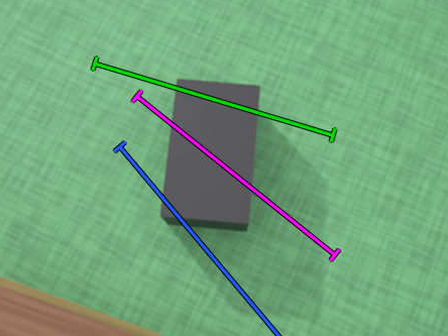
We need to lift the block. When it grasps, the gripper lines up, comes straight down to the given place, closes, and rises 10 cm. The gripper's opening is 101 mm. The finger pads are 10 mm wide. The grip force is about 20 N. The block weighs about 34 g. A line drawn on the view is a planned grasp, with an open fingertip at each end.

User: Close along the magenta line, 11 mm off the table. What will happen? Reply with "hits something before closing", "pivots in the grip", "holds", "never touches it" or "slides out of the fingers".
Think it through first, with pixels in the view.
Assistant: Open fingertips: (136, 96) and (334, 254)
Way in: clear.
The fingers overlap it by 11 mm from their tips.
Width at the pads: 41 mm
Once gripped, the pads press on it about 15° from head-on.
Weight: about 34 g
Center of mass: (212, 157), 0 mm horizontally from the middle of where it's gripped
The pads can hold that.
Answer: holds
